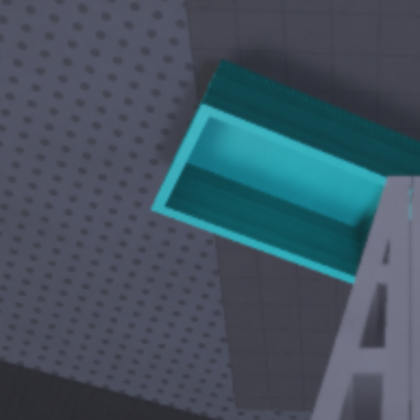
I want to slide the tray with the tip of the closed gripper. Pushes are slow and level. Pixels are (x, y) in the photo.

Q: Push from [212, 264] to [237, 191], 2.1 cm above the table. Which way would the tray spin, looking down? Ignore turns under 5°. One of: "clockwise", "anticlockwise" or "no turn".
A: clockwise
